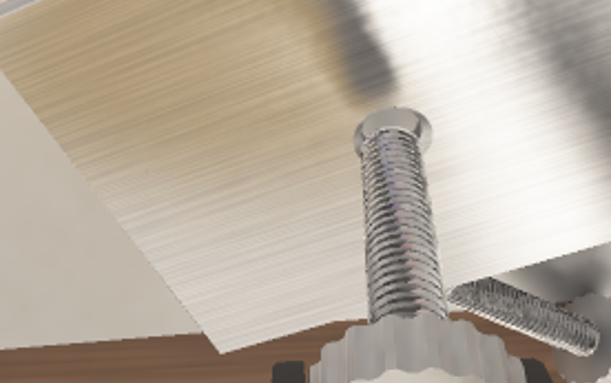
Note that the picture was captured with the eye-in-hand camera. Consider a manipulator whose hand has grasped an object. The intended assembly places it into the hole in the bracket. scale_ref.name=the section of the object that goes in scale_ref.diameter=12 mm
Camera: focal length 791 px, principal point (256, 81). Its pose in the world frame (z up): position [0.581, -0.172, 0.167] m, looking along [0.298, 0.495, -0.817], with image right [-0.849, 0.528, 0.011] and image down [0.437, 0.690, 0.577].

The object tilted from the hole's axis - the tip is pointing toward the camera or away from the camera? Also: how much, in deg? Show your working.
Tip at (391, 150)
50 mm back along its center line: (412, 356)
If it were straight, that would be at (444, 378)
The difference has a component of 24.1 px toward the camera
At about 4.29 px/mm, that's 24.1 / 4.29 = 5.6 mm
Its tail end leans asin(5.6 / 50) = 6° that way, so its tip points away from the camera
Answer: away, 6°
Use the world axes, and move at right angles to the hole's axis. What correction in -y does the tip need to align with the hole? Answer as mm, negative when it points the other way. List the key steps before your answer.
Move right ≈ 0.8 mm, along [-0.96, 0.28, 0.00]
Move away from the camera ≈ 6.9 mm, along [0.28, 0.96, 0.00]
y: 0.8 × 0.28 + 6.9 × 0.96 = 6.8 mm
Answer: -6.8
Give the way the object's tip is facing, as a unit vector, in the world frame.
[-0.04, 0.13, -0.99]
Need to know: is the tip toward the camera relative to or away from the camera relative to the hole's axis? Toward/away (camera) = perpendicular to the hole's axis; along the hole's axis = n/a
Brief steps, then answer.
Tip at (391, 150), hole at (392, 138)
Gap along the axis ≈ 11.3 mm
Pushed straight in, it lands at (383, 114)
Its miss has a component of 25.9 px toward the camera
Scale that way ≈ 3.73 px/mm
Offset = 25.9 / 3.73 = 6.9 mm
Answer: toward
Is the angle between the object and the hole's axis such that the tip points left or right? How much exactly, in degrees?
right, 4°
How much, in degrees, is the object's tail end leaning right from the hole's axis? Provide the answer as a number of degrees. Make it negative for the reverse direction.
-4
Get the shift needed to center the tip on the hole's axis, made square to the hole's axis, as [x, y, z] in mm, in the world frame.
[1.2, 6.9, 0.0]
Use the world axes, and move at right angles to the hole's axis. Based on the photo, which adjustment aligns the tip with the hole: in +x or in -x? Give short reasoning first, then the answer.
Move right ≈ 0.8 mm, along [-0.96, 0.28, 0.00]
Move away from the camera ≈ 6.9 mm, along [0.28, 0.96, 0.00]
x: 0.8 × -0.96 + 6.9 × 0.28 = 1.2 mm
Answer: +x
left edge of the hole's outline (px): (362, 145)
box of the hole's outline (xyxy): [362, 114, 423, 161]
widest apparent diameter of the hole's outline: 61 px
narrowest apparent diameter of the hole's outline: 46 px
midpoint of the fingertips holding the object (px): (404, 370)
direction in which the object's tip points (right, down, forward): [0.09, -0.50, 0.86]
